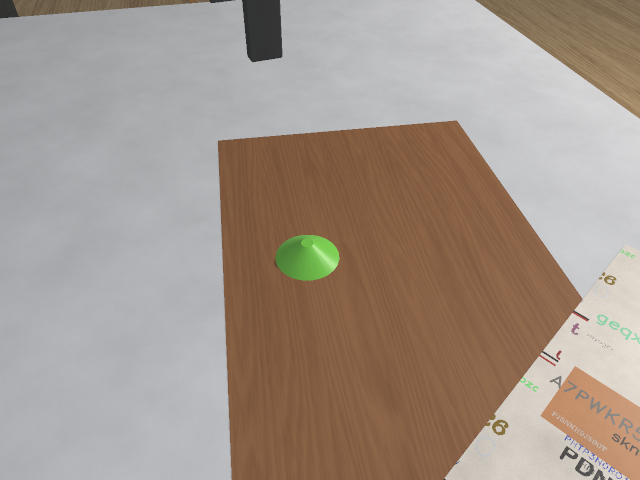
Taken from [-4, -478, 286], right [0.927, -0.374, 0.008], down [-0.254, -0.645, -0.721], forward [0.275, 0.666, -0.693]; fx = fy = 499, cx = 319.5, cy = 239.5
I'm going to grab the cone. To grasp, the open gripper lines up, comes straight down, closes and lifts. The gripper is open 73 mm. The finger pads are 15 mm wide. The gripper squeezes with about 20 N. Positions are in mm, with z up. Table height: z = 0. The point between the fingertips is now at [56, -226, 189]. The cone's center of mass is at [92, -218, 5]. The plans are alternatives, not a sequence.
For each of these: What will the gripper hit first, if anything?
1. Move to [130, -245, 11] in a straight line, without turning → Nothing
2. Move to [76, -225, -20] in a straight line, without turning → The table
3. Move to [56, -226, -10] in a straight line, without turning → The table
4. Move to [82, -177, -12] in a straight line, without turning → The cone
